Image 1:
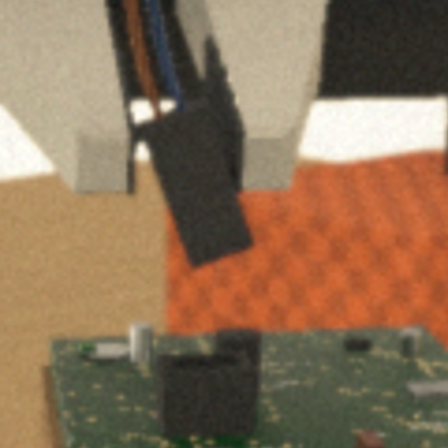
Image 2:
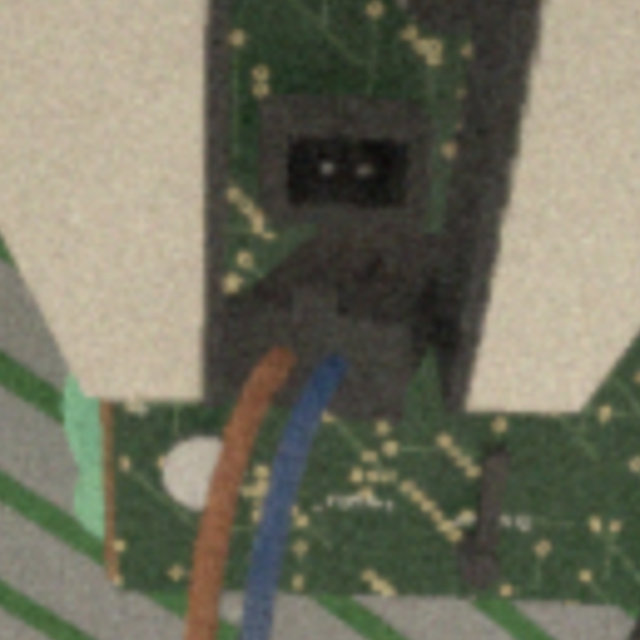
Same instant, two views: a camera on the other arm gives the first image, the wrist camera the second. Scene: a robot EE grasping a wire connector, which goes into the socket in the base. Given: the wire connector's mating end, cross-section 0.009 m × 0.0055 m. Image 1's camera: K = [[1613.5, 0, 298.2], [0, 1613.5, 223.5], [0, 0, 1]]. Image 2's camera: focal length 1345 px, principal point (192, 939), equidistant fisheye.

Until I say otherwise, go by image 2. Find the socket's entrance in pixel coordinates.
(347, 172)
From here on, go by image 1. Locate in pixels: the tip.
(221, 254)
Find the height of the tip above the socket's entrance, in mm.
15.6
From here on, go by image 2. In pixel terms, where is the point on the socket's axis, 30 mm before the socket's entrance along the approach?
(397, 283)
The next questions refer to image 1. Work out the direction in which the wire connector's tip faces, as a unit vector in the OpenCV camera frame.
[0.32, 0.91, 0.27]
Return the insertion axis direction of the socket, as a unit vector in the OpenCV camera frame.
[-0.02, 0.98, 0.19]
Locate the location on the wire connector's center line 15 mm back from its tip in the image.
(183, 151)
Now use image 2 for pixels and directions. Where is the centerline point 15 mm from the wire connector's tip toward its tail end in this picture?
(333, 332)
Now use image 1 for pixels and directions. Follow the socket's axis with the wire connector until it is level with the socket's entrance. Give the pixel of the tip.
(220, 367)
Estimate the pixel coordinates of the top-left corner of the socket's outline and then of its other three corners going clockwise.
(169, 357), (235, 354), (242, 365), (174, 368)
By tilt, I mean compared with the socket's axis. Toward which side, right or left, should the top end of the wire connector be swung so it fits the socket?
right
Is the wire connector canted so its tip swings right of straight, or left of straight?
Right
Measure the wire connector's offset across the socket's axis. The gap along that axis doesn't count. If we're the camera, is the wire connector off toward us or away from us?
toward us
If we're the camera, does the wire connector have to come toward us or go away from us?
away from us
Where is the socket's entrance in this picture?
(205, 361)
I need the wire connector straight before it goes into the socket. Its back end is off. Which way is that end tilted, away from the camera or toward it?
Toward the camera.
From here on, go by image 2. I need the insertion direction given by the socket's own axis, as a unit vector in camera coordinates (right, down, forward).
[0.01, -0.71, 0.70]
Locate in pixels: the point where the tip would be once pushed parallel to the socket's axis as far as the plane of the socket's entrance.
(367, 209)
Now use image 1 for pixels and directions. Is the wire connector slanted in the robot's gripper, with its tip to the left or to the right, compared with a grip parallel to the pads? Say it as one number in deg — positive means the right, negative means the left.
20
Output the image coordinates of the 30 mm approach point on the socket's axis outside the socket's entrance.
(206, 145)
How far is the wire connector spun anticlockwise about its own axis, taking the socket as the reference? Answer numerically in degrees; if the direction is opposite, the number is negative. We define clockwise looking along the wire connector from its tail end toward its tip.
0
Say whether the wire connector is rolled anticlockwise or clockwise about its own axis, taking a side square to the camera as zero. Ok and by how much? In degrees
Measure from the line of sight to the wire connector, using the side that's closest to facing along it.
4° anticlockwise
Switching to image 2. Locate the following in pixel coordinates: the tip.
(392, 264)
